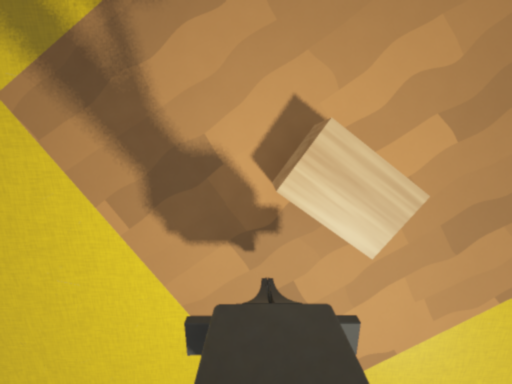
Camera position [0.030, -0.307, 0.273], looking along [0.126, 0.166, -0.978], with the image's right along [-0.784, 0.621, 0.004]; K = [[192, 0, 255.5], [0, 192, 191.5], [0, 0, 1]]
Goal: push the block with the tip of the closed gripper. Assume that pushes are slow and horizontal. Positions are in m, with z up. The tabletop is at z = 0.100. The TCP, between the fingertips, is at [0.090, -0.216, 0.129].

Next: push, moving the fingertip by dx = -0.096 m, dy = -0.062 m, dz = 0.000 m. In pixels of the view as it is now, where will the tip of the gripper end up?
[318, 152]

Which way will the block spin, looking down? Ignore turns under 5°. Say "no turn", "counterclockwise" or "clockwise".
clockwise

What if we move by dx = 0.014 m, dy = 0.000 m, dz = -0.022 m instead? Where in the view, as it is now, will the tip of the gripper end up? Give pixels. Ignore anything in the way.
[254, 274]

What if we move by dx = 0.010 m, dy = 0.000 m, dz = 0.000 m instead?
[257, 288]

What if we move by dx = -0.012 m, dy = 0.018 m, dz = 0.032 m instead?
[299, 320]

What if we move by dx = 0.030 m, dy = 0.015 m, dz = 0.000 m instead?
[250, 312]

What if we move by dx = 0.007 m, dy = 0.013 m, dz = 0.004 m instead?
[269, 300]

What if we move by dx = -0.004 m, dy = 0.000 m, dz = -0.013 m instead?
[269, 269]
